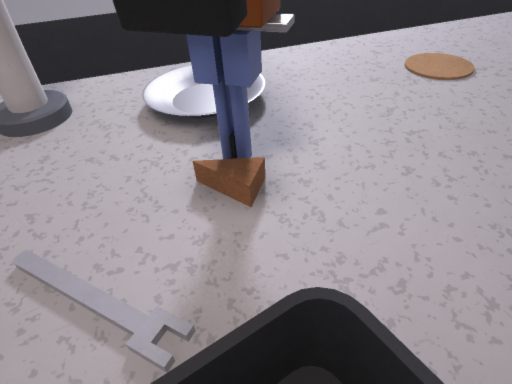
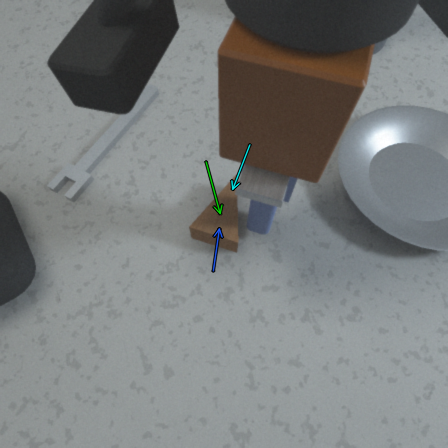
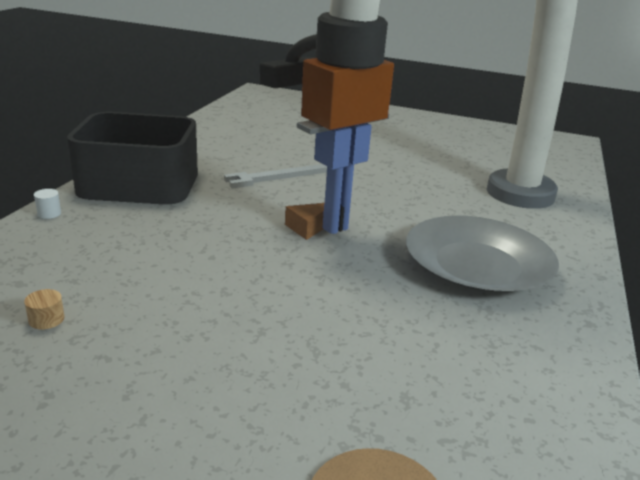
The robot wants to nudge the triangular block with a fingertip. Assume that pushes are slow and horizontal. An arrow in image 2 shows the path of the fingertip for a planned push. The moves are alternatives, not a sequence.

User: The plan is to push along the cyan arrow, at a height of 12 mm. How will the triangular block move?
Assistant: It slides along with almost no turn.

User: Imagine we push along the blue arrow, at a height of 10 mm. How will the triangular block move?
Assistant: It slides along with almost no turn.
